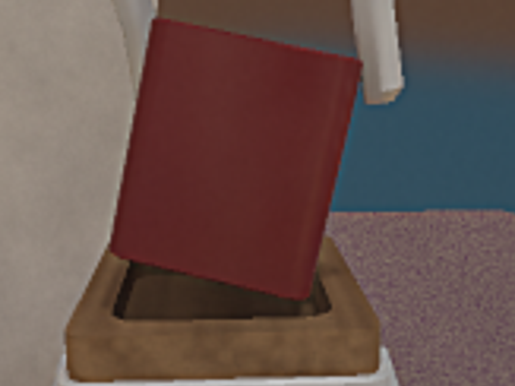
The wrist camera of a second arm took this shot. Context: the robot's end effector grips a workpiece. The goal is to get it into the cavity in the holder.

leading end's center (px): (223,248)
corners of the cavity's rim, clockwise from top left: (135,246), (304,241), (336,316), (107,322)
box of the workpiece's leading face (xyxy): [105, 207, 314, 303]
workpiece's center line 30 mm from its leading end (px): (258,85)
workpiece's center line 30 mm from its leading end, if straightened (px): (219,81)
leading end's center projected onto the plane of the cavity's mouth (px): (224,280)

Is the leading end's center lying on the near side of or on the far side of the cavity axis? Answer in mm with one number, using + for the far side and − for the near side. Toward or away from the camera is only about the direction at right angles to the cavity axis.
-3

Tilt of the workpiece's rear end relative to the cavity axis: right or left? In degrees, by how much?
right, 13°

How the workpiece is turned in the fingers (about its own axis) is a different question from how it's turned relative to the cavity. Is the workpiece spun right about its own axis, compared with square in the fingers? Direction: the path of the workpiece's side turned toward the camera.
yes

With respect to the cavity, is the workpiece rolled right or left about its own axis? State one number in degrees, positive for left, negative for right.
9
